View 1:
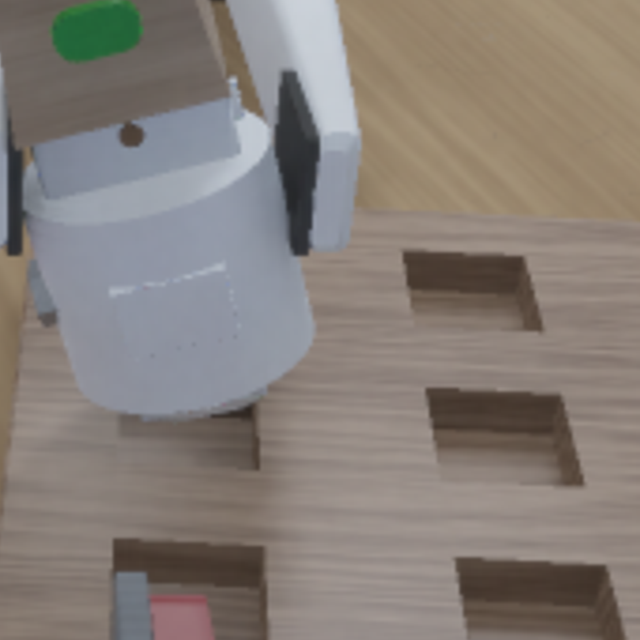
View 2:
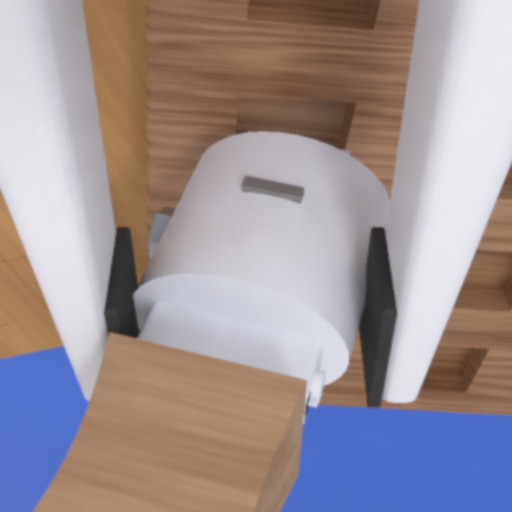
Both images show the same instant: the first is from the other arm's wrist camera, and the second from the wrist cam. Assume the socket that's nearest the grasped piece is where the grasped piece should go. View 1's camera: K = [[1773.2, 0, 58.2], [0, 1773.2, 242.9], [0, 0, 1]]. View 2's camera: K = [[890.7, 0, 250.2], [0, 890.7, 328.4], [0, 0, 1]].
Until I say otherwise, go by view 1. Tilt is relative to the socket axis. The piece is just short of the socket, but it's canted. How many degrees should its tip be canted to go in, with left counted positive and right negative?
+16°

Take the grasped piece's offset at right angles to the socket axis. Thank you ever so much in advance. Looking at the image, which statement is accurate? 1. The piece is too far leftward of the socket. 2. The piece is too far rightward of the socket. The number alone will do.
2

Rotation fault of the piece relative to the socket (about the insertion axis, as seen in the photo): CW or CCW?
CCW

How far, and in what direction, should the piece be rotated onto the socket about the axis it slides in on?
5 degrees clockwise
